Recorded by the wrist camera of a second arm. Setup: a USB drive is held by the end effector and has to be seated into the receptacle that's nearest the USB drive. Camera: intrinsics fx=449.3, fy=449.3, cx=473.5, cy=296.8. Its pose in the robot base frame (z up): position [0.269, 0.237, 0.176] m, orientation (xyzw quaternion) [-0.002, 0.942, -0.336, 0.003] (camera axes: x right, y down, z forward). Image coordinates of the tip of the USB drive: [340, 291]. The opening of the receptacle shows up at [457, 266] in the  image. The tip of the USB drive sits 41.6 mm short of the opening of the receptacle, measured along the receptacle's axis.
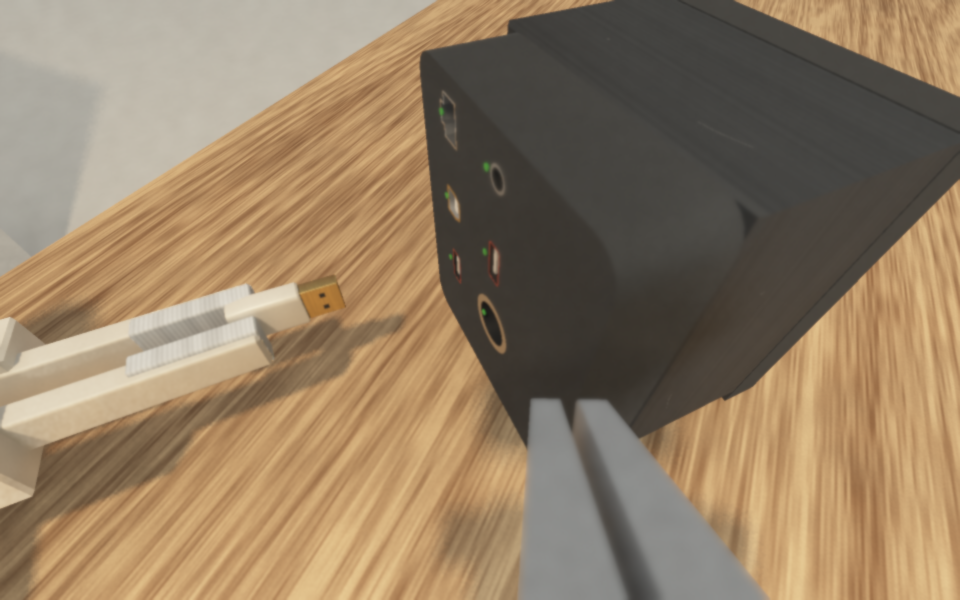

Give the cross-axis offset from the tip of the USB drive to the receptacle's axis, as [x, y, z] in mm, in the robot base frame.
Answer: [0.2, -0.3, -7.4]

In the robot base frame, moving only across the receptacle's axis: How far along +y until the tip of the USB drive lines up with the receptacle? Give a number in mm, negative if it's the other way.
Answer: -0.3

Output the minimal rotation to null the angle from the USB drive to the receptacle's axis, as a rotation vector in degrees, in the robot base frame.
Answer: [0, 0, 2]

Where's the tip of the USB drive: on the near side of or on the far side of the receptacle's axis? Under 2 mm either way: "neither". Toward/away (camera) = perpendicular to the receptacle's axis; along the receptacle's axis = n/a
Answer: Near side

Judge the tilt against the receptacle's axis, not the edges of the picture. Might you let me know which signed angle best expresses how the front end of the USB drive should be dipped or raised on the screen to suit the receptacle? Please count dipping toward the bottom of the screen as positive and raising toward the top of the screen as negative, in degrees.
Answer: -2°

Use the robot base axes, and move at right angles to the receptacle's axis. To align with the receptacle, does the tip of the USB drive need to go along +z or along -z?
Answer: -z

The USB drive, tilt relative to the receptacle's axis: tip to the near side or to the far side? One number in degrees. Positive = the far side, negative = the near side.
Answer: -1
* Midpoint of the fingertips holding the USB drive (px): [261, 321]
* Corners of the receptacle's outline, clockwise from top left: [453, 249], [459, 259], [460, 282], [454, 273]
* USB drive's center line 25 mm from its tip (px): [261, 314]
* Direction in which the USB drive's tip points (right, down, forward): [0.92, -0.30, 0.24]
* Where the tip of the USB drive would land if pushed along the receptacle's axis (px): [456, 252]
